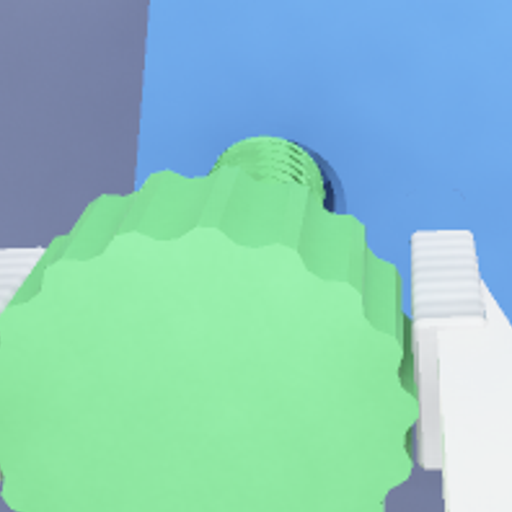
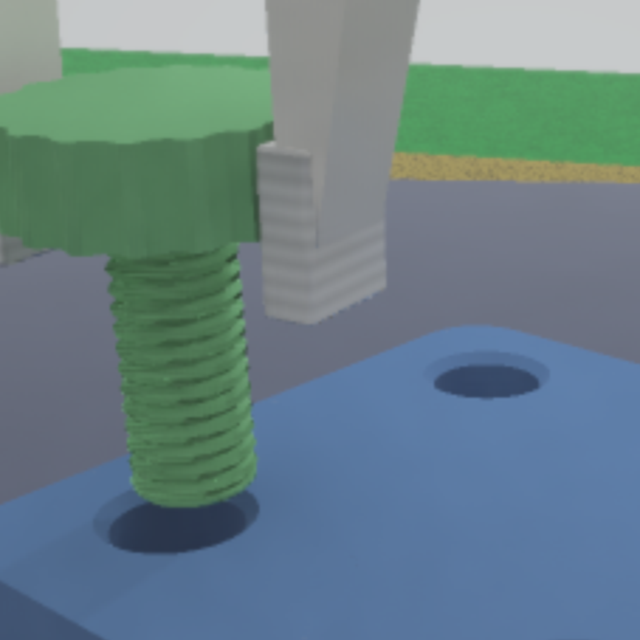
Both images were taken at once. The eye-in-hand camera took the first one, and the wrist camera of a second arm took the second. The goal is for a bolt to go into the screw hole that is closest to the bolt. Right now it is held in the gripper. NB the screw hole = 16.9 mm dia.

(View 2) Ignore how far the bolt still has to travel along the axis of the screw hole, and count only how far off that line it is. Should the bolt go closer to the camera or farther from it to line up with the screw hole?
Closer

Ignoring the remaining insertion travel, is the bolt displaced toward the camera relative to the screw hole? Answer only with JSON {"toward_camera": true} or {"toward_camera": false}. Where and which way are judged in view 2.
{"toward_camera": false}

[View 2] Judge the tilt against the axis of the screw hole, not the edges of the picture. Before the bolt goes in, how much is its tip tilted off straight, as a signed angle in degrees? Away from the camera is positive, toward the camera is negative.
+2.6°

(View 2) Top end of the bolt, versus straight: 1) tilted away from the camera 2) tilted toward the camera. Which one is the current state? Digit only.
2

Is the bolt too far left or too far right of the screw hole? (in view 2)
right

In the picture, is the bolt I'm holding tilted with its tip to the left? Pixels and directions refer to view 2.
No

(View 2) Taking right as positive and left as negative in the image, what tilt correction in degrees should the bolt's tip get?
-1.6°

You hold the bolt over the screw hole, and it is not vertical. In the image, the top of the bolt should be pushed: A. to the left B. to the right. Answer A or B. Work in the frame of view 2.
B
